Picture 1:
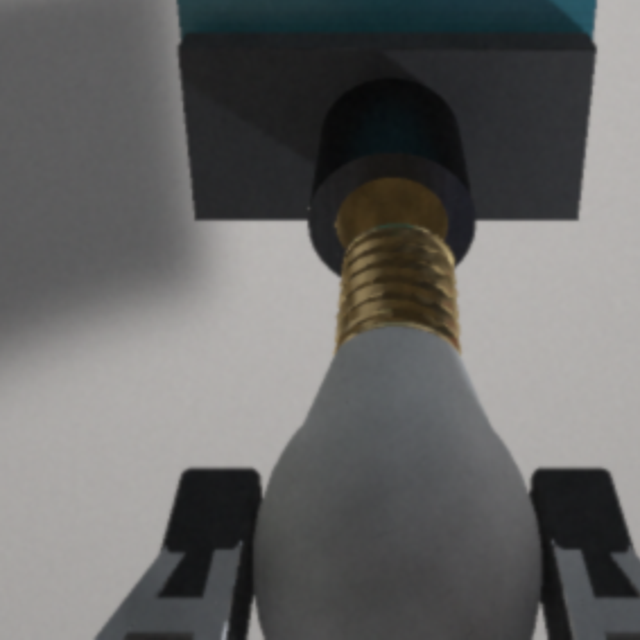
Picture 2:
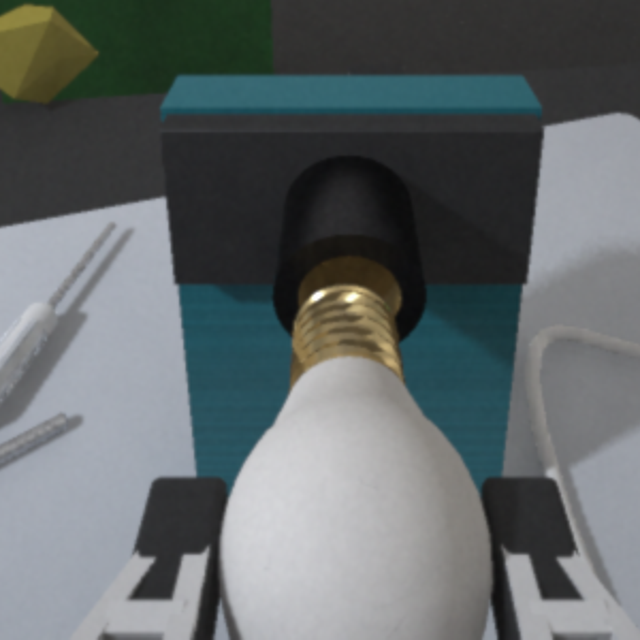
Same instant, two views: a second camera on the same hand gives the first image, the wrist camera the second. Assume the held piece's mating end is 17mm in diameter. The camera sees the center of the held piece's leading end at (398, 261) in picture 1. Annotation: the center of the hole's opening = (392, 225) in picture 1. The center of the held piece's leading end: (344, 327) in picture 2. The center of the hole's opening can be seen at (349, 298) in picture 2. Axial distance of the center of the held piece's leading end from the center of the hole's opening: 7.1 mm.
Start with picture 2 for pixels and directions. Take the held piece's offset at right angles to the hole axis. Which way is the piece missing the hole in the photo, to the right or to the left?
It's missing it to the left.
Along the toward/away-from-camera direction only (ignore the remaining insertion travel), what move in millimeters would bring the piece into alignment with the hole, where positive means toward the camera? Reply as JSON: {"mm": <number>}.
{"mm": -0.7}
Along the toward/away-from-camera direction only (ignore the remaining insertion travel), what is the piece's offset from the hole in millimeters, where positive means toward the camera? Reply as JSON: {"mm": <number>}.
{"mm": 0.7}
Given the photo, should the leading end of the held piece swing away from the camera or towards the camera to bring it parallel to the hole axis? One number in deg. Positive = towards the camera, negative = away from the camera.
+8
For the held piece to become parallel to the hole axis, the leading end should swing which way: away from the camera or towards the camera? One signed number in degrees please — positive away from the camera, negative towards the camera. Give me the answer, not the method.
-8
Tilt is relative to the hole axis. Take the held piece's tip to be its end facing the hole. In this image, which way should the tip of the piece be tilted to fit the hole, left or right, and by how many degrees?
Right, 2 degrees
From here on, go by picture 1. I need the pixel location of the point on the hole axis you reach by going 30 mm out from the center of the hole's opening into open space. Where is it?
(395, 396)
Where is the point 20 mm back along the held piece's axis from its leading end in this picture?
(397, 394)
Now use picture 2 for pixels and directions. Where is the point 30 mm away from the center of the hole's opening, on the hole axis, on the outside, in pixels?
(352, 470)
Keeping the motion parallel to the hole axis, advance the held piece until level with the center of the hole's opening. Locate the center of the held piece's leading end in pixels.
(344, 295)
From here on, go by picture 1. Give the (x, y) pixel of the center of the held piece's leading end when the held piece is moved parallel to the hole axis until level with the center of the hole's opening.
(397, 229)
